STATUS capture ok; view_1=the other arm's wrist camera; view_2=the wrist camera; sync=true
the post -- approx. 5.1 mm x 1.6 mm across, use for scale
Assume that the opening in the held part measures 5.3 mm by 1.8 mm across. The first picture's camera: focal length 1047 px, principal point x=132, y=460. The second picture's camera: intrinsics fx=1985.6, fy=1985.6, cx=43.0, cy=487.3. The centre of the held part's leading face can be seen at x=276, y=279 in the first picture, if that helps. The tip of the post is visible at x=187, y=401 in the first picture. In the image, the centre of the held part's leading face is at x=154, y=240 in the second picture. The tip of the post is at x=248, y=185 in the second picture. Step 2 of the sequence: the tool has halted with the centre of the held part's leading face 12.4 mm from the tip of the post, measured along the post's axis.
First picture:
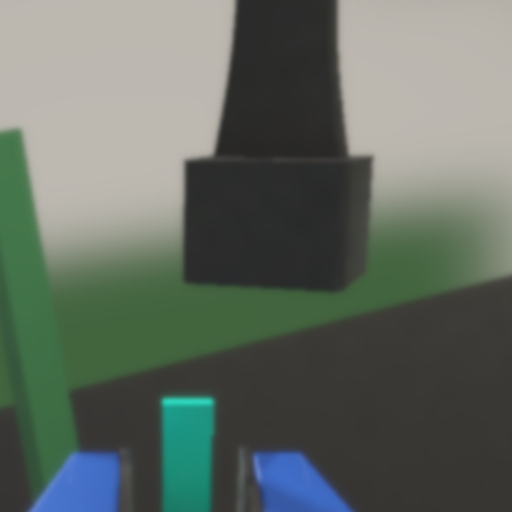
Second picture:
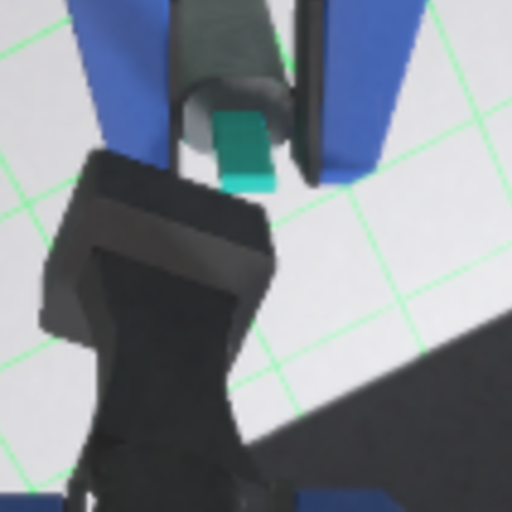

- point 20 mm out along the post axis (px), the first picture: x=189, y=201
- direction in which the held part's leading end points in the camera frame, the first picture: [0.01, 0.95, 0.32]
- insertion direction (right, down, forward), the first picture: [0.01, 0.95, 0.32]
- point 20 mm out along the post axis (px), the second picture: x=264, y=272
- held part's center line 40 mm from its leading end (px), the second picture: x=167, y=467
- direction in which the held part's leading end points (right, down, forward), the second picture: [0.03, -0.48, 0.87]
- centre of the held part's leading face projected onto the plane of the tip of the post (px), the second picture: x=150, y=188
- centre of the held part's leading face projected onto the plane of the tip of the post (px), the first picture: x=271, y=400
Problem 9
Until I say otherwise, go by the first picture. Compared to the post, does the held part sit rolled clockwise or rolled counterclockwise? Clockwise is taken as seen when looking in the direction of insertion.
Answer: clockwise
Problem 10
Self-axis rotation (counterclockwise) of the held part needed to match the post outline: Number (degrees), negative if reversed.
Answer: +21
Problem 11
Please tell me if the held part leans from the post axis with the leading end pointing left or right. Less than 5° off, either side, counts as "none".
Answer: none
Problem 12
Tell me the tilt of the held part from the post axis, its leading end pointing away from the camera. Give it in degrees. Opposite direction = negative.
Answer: 0
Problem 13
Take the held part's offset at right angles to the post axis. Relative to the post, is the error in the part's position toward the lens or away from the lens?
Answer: Away from the lens
